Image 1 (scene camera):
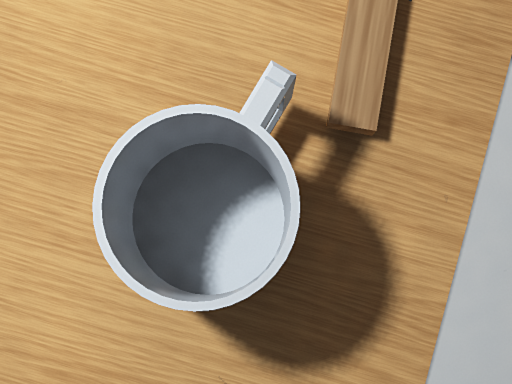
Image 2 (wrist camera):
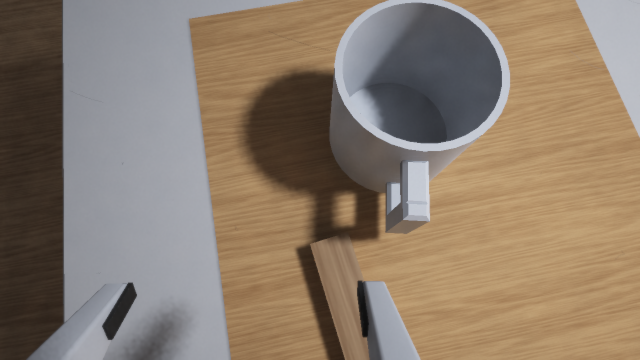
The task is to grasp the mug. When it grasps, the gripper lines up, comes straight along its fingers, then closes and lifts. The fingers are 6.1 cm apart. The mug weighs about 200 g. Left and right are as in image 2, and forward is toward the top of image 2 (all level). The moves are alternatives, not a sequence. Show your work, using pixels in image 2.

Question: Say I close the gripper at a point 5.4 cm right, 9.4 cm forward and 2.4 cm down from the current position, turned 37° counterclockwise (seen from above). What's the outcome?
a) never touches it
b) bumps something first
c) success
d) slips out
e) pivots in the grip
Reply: Open fingertips: [342, 86] and [456, 8]
Their height above the table: 9.5 cm
Way in: clear.
Between the pads: nothing. They close 2.2 cm to the side of it.
Answer: a

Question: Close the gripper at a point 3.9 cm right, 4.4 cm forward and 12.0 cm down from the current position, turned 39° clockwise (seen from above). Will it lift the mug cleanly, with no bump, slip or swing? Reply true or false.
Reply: Open fingertips: [310, 181] and [388, 241]
Their height above the table: -0.1 cm
Way in: a finger hits the table at [306, 185].
Answer: false

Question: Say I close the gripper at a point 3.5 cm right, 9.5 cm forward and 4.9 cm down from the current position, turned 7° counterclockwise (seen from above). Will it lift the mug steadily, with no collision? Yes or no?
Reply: Open fingertips: [285, 85] and [412, 70]
Their height above the table: 7.0 cm
Way in: clear.
The fingers overlap it by 1.2 cm from their tips.
Width at the pads: 0.3 cm
Once gripped, the pads press on it about 5° from head-on.
Weight: about 200 g
Center of mass: [400, 122]
The pads can hold that.
Answer: Yes
